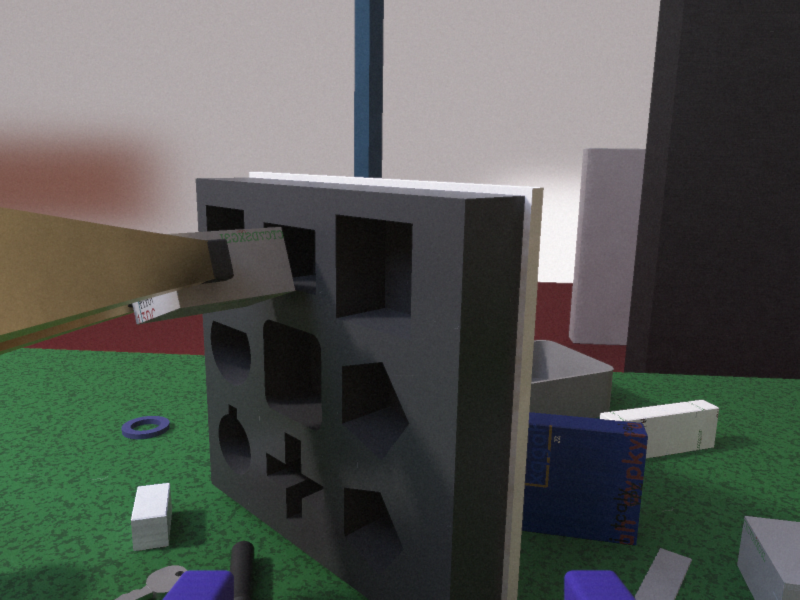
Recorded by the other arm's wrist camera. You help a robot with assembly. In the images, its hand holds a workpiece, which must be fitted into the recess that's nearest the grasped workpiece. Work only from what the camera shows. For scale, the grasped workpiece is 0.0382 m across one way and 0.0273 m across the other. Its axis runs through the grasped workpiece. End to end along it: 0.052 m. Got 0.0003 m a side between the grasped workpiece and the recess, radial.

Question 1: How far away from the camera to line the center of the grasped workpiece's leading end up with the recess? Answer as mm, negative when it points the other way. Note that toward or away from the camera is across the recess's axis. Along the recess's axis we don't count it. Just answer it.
-5.3

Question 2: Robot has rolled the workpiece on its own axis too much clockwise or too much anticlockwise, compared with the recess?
anticlockwise

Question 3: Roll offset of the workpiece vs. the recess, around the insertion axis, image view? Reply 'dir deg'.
ccw 20

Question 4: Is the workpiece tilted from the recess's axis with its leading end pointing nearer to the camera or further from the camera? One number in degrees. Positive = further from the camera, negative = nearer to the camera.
2

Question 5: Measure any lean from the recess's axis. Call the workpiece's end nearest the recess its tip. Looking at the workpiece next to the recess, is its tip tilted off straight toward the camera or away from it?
Its tip is tilted off away from the camera.

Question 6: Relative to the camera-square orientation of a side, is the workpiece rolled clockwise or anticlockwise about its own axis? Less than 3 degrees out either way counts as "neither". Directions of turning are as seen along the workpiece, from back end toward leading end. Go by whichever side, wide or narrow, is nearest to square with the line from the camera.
Anticlockwise
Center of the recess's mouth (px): [288, 257]
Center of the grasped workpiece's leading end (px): [263, 268]
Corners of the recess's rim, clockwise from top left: [263, 222], [315, 229], [316, 295], [265, 281]
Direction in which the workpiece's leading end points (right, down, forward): [0.68, -0.13, 0.72]

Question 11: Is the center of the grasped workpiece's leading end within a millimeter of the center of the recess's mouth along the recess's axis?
No
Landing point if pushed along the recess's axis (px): [283, 266]
